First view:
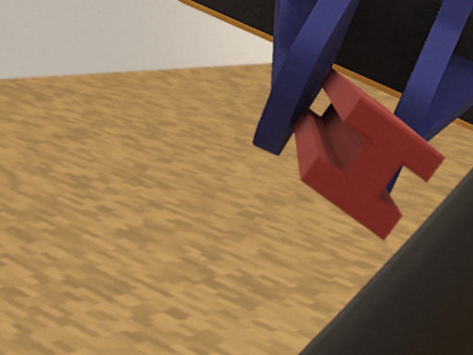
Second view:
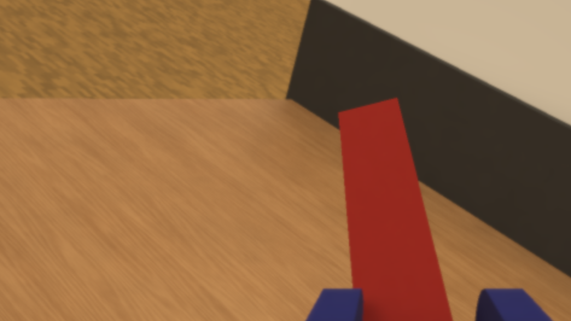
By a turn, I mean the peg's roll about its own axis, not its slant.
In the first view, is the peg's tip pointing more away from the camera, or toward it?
Toward
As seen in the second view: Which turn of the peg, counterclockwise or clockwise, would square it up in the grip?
Clockwise
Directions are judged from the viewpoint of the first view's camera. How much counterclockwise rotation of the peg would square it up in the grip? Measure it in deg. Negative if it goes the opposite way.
13
